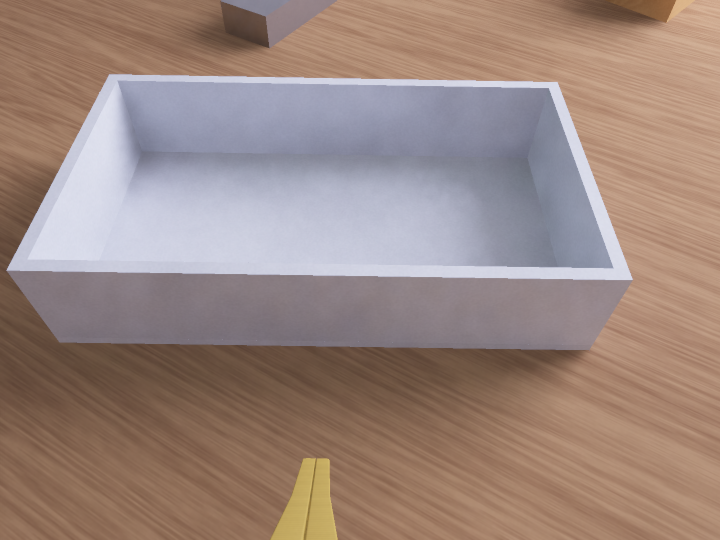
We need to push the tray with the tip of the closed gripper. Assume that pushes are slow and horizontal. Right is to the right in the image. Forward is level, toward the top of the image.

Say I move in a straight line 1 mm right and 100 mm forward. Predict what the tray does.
It slides along with almost no turn.
